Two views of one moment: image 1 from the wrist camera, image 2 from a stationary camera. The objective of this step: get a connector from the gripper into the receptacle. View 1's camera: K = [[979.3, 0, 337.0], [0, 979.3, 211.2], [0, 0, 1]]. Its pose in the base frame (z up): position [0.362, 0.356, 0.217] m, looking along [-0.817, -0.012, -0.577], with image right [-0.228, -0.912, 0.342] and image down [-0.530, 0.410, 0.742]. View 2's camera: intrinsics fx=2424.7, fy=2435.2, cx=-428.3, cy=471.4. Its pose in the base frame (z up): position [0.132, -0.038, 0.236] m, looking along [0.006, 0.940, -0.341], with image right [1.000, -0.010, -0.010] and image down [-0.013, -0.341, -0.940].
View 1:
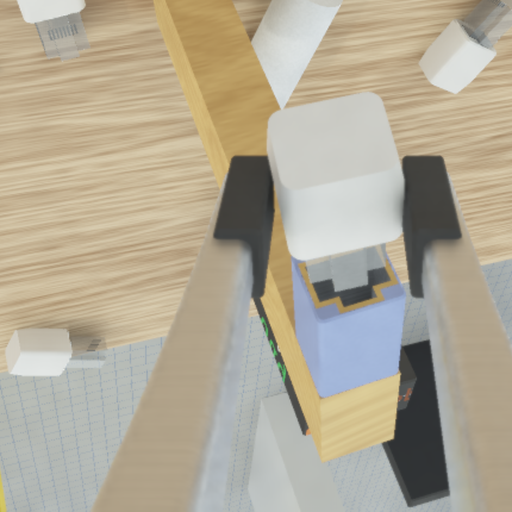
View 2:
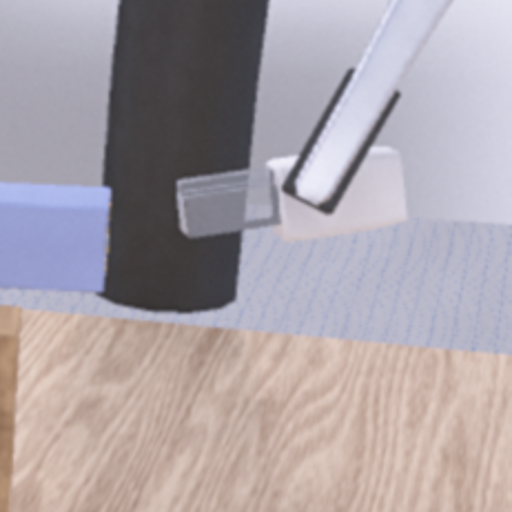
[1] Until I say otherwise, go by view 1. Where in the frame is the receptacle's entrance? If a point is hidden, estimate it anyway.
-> (347, 273)
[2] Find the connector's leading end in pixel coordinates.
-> (343, 255)
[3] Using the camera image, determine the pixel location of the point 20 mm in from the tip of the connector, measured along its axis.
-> (337, 195)
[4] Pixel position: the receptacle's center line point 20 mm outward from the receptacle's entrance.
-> (349, 197)
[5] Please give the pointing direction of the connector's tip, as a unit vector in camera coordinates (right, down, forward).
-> [0.04, 0.44, 0.90]
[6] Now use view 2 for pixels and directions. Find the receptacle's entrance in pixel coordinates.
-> (106, 240)
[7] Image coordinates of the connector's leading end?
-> (182, 214)
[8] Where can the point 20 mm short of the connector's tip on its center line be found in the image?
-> (305, 196)
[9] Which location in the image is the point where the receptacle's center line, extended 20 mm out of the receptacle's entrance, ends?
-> (229, 246)
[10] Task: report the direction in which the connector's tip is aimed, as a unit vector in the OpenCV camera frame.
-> [-0.98, 0.13, 0.18]
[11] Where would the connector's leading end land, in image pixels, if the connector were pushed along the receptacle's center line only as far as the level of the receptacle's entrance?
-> (108, 211)
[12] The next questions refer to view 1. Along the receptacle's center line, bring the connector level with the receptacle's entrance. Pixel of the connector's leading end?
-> (342, 299)
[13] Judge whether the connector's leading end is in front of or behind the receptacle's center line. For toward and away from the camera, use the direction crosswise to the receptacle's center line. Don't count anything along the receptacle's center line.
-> In front
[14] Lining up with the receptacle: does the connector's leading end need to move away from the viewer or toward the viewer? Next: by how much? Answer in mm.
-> 4.9 mm away
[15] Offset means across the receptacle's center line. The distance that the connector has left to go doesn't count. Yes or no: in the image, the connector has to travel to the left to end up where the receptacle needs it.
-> No
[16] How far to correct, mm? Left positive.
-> -0.7 mm
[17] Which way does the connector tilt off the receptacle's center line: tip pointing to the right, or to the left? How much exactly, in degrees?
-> 2° right
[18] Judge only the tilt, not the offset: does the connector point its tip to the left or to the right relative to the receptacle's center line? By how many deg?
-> 2° right
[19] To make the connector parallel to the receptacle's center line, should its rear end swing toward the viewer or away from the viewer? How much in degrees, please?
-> 12° away
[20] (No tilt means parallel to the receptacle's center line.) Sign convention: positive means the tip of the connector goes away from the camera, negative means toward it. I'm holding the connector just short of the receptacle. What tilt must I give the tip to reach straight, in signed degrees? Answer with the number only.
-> -12
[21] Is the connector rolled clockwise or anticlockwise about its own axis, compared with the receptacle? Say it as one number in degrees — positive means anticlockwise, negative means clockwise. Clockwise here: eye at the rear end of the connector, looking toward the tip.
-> -8
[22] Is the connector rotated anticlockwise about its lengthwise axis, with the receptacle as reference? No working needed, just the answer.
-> No
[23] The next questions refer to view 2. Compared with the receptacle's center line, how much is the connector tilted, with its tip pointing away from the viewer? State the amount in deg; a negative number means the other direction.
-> -4
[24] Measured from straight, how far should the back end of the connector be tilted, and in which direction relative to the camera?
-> 4°, toward the camera
